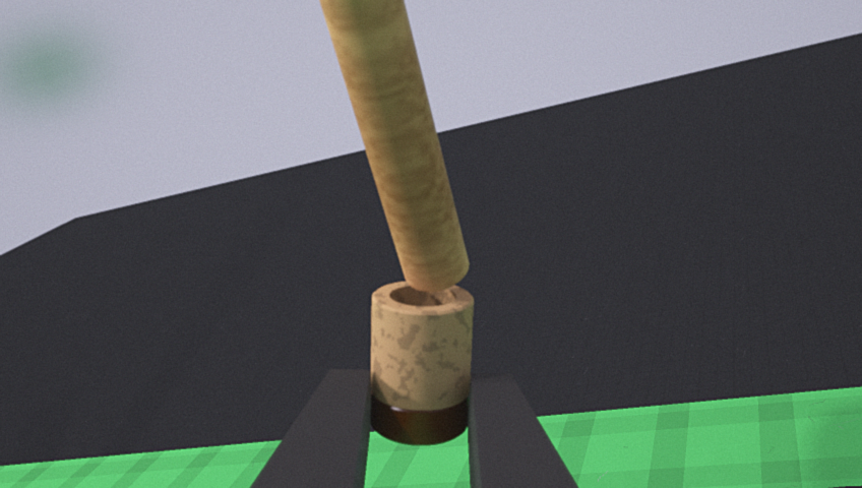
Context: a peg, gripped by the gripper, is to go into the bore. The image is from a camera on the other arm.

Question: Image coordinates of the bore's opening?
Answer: [422, 295]
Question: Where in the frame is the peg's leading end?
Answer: [437, 273]
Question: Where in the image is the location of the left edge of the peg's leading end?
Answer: [411, 277]
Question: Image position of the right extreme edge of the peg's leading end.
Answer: [464, 269]
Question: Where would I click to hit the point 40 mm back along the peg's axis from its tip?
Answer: [380, 66]
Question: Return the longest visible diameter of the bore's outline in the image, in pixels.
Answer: 67 px
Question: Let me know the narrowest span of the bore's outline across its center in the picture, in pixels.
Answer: 21 px
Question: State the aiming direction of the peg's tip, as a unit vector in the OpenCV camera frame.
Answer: [0.21, 0.77, 0.60]
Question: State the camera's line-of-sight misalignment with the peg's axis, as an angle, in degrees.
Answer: 51 degrees
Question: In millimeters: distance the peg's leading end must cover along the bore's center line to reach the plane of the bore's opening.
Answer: 3.4 mm
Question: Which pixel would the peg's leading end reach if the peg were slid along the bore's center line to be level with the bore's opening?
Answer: [437, 291]
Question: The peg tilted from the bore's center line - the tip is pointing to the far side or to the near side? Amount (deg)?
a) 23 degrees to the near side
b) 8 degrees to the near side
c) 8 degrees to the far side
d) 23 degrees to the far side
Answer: d
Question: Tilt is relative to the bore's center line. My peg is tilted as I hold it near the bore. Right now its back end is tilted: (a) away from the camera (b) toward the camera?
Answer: b
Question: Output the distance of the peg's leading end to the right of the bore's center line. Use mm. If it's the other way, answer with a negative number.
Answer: 2.5
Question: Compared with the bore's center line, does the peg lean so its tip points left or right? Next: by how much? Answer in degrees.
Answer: right, 14 degrees
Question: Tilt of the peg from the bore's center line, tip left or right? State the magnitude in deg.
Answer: right, 14 degrees
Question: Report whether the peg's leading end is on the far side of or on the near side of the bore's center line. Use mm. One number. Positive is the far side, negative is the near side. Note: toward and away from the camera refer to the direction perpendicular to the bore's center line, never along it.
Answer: 2.2
